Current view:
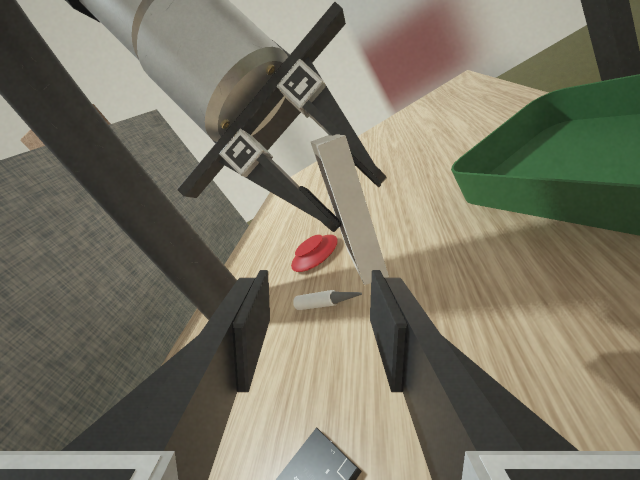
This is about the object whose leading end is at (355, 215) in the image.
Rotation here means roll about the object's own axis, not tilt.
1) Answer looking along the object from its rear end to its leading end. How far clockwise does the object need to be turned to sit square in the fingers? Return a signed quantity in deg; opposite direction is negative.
28
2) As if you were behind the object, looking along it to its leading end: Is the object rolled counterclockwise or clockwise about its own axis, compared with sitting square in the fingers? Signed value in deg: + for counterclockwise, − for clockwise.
28
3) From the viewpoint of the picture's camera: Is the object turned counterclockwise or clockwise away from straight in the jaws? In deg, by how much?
28° clockwise
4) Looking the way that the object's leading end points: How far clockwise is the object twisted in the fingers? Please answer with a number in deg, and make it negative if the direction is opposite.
-28
